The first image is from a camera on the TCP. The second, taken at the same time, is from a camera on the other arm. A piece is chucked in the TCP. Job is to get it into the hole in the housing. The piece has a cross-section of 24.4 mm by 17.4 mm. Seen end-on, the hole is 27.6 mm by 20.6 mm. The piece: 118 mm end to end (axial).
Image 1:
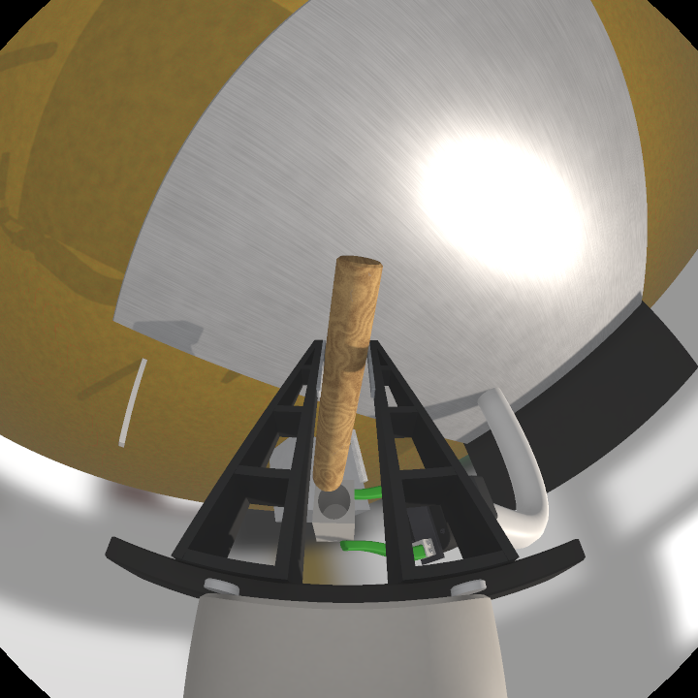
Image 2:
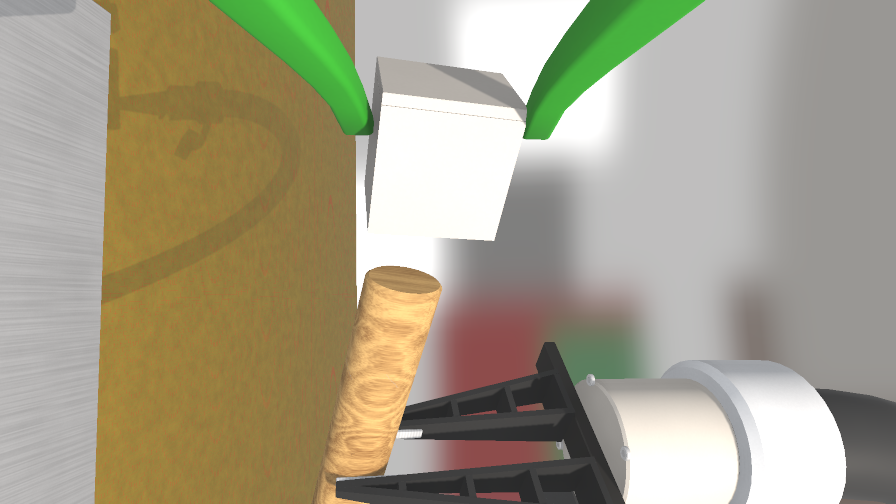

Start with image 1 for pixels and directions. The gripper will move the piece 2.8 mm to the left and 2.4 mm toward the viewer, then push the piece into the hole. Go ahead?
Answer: No. That move goes the wrong way. Tilt the piece's rear end 8° to the left and 6° toward the viewer, pivoting on its leading end. Shift the piece 2.8 mm to the right and 2.4 mm toward the viewer. Then push it straight in.
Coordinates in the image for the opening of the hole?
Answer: (334, 500)
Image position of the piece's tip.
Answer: (327, 475)
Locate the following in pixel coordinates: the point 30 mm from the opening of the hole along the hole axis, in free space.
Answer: (332, 476)
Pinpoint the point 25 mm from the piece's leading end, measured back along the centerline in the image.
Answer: (332, 445)
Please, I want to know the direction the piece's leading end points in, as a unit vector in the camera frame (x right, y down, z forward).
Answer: [-0.14, 0.90, 0.42]
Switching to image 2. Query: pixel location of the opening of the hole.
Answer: (426, 210)
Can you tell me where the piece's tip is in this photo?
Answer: (405, 279)
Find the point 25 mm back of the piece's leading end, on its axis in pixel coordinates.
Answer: (387, 343)
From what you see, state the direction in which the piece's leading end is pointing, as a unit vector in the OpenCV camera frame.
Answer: [0.27, -0.86, -0.43]
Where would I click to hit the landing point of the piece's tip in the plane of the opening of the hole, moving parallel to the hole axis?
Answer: (417, 204)
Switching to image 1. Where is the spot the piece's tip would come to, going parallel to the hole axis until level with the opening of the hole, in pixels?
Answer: (329, 497)
